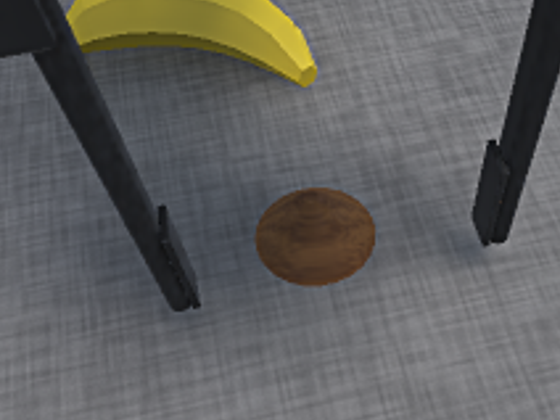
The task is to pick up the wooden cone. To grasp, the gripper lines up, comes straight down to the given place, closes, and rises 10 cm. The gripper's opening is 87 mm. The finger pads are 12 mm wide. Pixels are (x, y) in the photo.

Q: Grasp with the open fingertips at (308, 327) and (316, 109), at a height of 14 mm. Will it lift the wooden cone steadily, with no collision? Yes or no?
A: No
